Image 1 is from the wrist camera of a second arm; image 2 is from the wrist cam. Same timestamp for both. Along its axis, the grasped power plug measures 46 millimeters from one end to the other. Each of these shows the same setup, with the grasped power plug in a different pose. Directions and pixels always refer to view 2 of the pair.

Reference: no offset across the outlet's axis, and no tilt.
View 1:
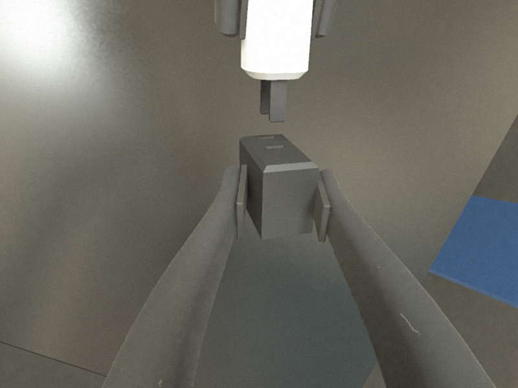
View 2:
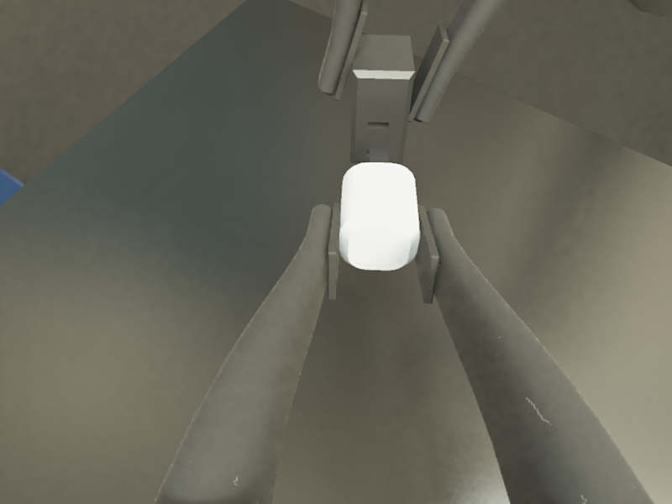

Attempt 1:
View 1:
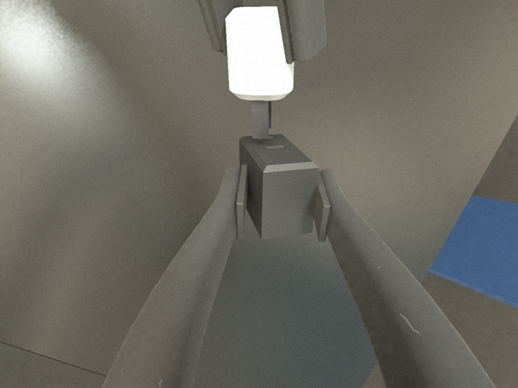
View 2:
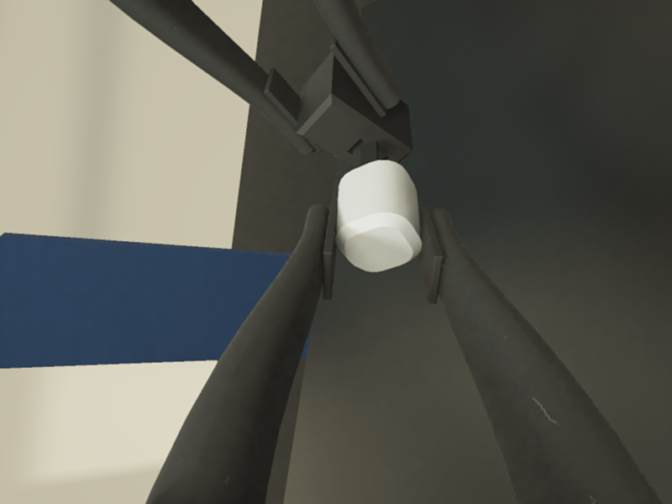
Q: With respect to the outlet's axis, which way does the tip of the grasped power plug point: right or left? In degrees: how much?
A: right, 1°
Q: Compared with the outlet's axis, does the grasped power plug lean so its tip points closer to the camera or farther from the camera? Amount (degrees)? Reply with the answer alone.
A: farther, 5°
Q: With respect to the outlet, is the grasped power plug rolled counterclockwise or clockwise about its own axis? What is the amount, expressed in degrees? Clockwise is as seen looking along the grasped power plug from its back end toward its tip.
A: clockwise, 22°
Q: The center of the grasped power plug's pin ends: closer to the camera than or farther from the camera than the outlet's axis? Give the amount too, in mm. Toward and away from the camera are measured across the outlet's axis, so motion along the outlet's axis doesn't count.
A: closer, 3 mm
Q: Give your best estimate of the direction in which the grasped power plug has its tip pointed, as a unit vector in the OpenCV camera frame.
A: [0.05, -0.74, 0.67]

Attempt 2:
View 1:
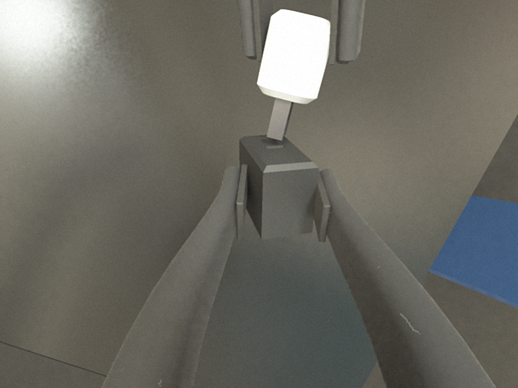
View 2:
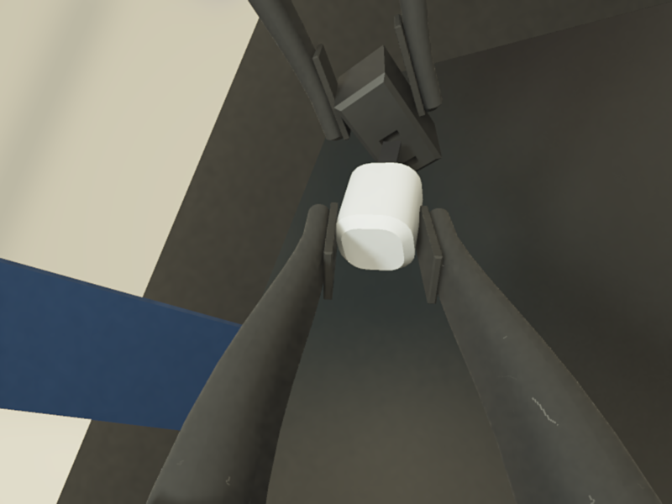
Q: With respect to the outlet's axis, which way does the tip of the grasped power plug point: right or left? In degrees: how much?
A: right, 10°
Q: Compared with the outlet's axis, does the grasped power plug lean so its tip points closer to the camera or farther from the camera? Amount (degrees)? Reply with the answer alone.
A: closer, 6°
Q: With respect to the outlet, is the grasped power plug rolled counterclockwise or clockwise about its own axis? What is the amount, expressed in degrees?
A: clockwise, 26°
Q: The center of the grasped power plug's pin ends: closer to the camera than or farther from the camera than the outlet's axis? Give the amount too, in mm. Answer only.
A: farther, 1 mm
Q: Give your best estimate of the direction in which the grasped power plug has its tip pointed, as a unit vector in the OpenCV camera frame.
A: [0.22, -0.74, 0.64]
